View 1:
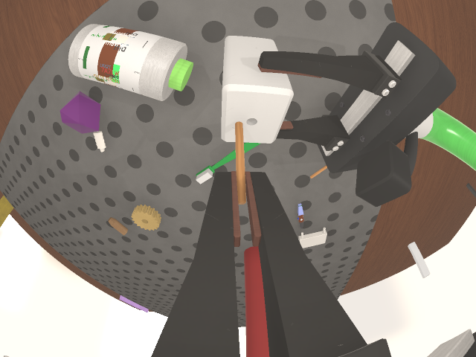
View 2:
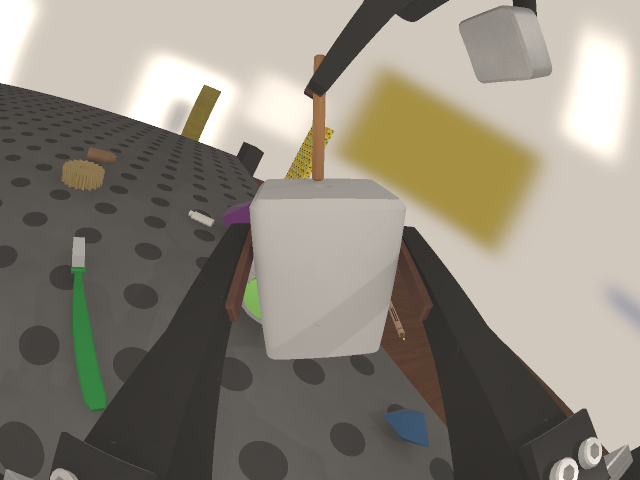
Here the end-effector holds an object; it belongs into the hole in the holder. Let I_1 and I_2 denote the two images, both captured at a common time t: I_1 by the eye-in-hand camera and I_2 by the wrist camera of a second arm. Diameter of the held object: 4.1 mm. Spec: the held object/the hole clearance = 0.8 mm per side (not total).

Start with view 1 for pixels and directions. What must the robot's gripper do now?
Move the object 6.8 mm to the right. Then slide it straight in.
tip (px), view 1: (238, 123)
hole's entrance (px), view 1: (251, 121)
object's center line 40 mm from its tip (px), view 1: (241, 196)
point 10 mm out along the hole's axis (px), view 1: (253, 136)
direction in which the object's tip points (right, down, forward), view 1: [-0.02, -0.91, 0.41]
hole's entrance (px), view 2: (322, 186)
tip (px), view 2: (317, 180)
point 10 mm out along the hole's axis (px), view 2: (323, 154)
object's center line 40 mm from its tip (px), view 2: (320, 64)
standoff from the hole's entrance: 0.6 mm
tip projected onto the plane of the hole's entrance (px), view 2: (317, 182)
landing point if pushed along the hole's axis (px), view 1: (238, 122)
